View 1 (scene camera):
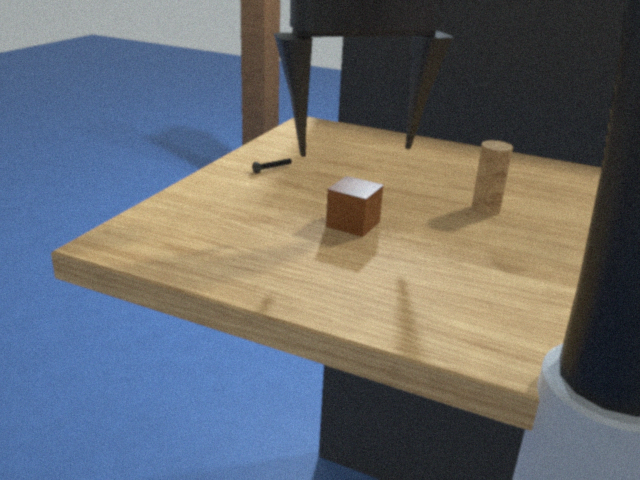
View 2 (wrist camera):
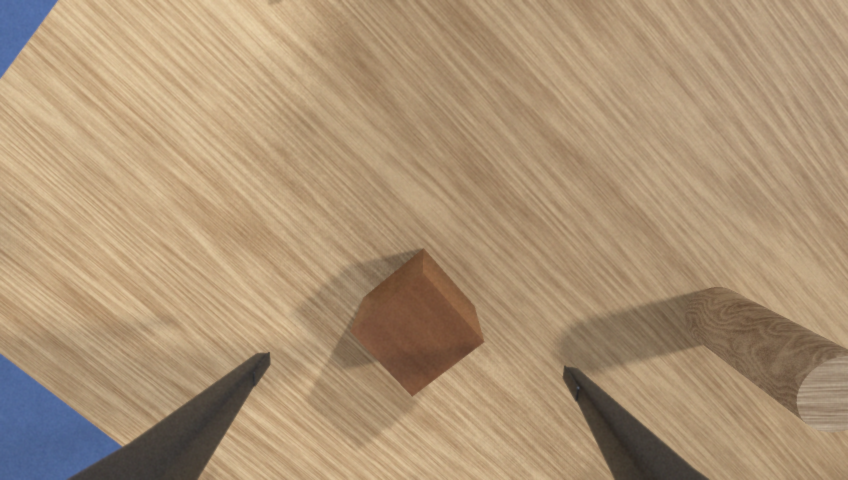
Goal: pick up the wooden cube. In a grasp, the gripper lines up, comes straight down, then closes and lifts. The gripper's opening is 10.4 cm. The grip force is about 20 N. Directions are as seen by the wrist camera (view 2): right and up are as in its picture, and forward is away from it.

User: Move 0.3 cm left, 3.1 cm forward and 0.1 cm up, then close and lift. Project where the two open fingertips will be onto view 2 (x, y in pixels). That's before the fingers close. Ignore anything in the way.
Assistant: (289, 337) and (534, 348)

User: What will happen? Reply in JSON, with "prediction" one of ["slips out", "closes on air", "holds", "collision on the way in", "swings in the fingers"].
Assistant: {"prediction": "closes on air"}

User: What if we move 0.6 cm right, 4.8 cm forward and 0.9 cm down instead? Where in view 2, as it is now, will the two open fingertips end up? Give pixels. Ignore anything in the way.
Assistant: (319, 349) and (543, 360)
